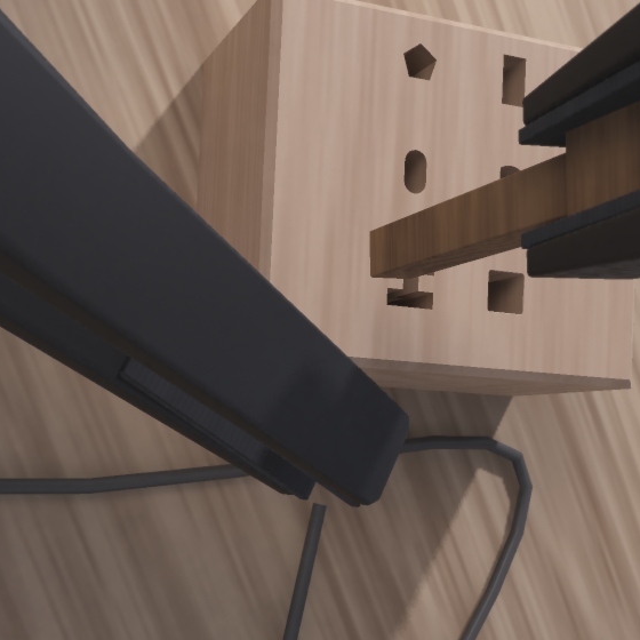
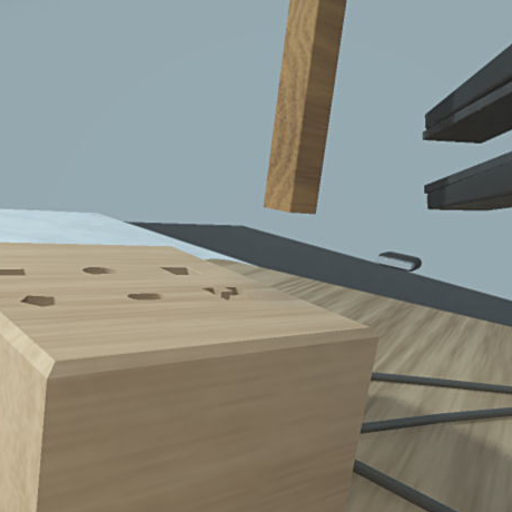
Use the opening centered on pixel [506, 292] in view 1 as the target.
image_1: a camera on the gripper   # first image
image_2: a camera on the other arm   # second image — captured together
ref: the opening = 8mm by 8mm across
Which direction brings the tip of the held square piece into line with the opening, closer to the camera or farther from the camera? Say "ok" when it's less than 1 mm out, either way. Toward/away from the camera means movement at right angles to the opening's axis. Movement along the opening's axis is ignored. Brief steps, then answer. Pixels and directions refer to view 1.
View 1: tip at (390, 255), opening at (506, 292)
View 2: tip at (289, 210), opening at (181, 270)
Let g be the gap along the axis, d the offset away from view 1's camera, and s the offset downward in view 1
s ≈ -12.0 mm
In view 1 it looks -16.9 mm out along the axis: 0.55 g + 0.84 d + 0.04 s = -16.9
In view 2 it looks 14.6 mm out along the axis: 0.98 g + 0.12 d + 0.16 s = 14.6
Solving: g = 20.9 mm, d = -33.3 mm
Answer: farther
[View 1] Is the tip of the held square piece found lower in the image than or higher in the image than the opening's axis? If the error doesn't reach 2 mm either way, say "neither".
higher
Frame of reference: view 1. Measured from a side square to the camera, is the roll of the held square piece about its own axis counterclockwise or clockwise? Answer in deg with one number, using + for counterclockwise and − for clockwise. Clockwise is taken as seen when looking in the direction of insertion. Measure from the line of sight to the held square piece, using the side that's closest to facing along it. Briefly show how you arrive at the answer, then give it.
Across its tip, its midline runs from (390, 231) to (391, 278)
Square to the camera, that would run from (383, 232) to (398, 277)
So it's rolled about 19° clockwise
Answer: -19
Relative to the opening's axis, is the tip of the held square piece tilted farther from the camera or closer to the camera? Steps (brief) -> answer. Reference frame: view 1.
Tip at (390, 255)
50 mm back along its center line: (584, 188)
If it were straight, that would be at (574, 189)
The difference has a component of 9.5 px farther from the camera
At about 6.79 px/mm, that's 9.5 / 6.79 = 1.4 mm
Its back end leans asin(1.4 / 50) = 2° that way, so its tip points closer to the camera
Answer: closer
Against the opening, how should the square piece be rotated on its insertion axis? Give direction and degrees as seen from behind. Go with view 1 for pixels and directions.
Clockwise 4°
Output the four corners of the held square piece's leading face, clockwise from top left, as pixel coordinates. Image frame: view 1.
(369, 230), (410, 232), (411, 279), (370, 277)
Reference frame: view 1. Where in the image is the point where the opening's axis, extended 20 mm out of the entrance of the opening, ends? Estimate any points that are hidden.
(567, 278)
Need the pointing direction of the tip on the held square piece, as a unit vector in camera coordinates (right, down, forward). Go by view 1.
[-0.38, 0.03, 0.92]
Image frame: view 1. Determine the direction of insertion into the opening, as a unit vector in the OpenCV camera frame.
[-0.35, 0.02, 0.93]
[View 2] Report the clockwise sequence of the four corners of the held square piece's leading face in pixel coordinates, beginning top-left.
(262, 206), (289, 208), (316, 214), (290, 212)
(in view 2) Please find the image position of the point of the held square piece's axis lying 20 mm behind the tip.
(303, 107)
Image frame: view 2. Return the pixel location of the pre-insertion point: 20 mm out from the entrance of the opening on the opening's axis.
(191, 190)
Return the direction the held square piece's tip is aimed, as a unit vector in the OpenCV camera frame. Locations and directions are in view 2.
[-0.14, 0.97, 0.19]
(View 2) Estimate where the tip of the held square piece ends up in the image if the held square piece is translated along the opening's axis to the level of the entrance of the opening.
(273, 312)
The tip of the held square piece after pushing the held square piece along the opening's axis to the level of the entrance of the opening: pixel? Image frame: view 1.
(339, 273)
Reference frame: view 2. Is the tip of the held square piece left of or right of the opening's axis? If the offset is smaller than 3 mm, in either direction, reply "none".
right
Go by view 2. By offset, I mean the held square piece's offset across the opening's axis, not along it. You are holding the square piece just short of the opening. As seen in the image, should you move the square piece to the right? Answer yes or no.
No
